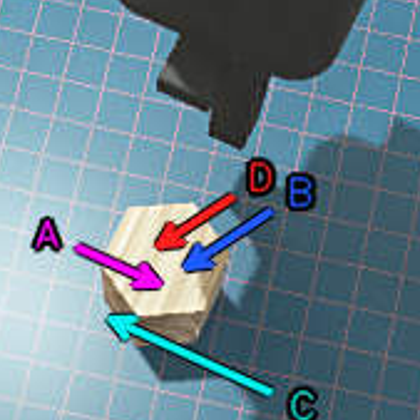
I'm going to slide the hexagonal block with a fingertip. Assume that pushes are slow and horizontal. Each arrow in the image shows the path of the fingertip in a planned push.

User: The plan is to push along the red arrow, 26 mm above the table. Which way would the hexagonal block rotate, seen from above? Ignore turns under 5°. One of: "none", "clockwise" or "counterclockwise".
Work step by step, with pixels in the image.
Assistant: The push goes from (231, 197) to (160, 245).
In the image, it goes mostly left.
The center of mass is at (163, 278). Projected to the push's height, it's at (164, 272).
The push's line passes above the center of mass.
Pushing left, above the center of mass, turns it counterclockwise.
Answer: counterclockwise
